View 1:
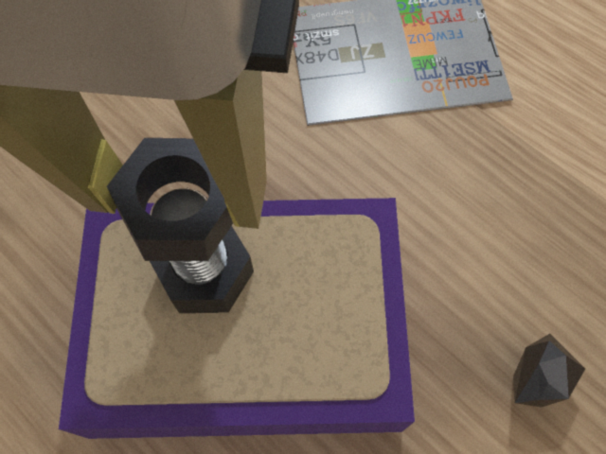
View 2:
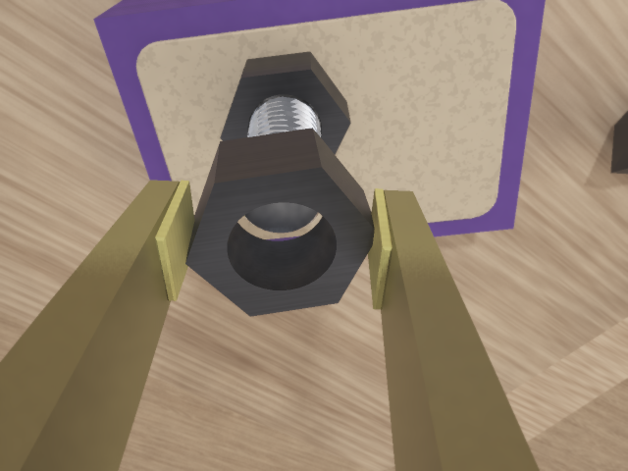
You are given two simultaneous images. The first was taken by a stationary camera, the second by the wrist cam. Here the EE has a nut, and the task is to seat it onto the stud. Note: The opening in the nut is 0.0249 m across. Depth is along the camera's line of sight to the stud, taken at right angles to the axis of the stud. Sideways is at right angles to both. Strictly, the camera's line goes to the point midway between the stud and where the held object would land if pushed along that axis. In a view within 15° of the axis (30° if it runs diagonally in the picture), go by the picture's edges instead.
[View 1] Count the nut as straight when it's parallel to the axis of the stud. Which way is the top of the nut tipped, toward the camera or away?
toward
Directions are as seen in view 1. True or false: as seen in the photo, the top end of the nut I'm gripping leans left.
False
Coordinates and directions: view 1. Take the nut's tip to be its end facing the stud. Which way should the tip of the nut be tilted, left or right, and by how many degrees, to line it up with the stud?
Right, 4 degrees
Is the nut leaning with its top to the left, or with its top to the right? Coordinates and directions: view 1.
Top to the right
